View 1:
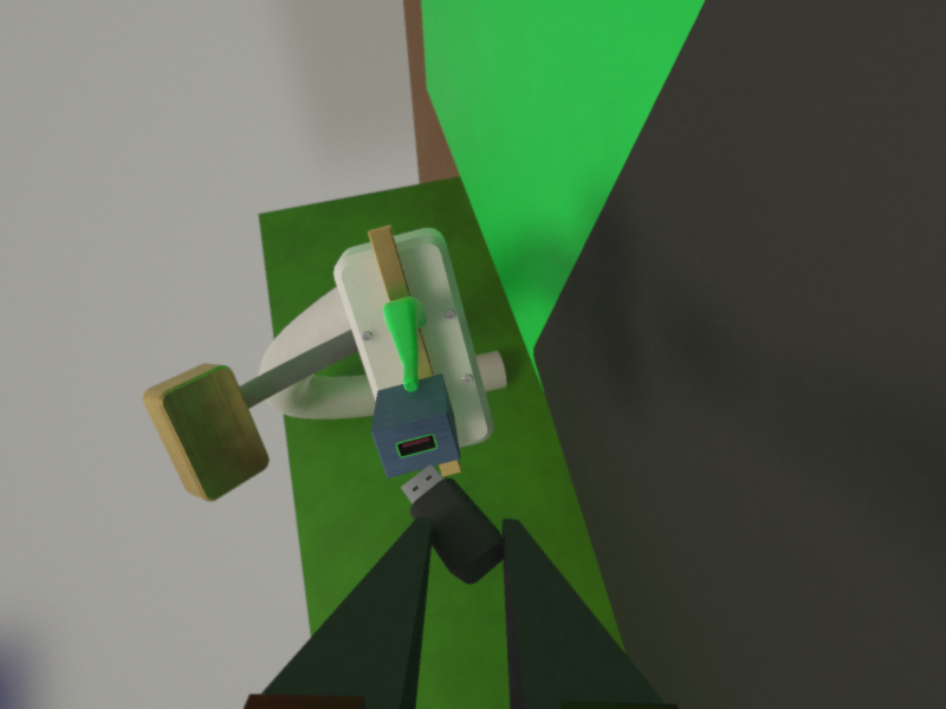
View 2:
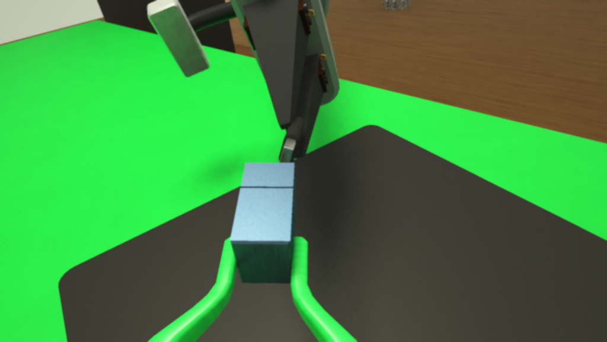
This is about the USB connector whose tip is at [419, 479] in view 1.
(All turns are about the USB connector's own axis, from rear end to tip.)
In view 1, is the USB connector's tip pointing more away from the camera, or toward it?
away

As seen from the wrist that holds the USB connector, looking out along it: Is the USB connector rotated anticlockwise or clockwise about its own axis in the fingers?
anticlockwise

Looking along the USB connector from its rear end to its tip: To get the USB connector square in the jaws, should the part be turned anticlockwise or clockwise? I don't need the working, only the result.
clockwise

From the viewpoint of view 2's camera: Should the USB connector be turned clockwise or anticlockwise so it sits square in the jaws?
anticlockwise

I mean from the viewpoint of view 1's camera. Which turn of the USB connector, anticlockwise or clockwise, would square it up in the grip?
clockwise
